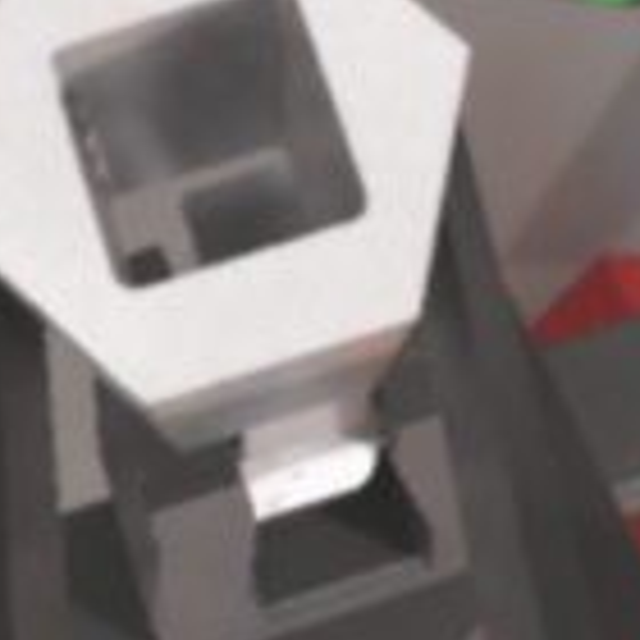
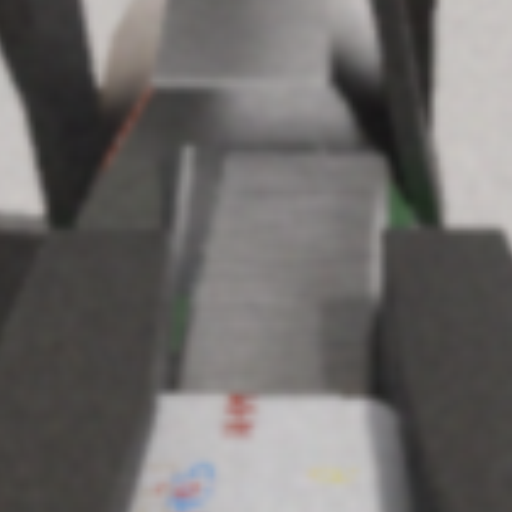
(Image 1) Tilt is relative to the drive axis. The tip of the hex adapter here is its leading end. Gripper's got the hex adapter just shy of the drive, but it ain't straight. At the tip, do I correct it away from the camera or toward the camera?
Toward

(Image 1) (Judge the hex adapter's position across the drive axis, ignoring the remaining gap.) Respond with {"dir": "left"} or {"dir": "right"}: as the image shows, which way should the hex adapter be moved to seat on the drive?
{"dir": "right"}

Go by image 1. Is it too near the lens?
Yes

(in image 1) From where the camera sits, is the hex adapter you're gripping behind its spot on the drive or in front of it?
In front

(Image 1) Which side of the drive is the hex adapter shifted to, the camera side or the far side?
The camera side, 1 mm.
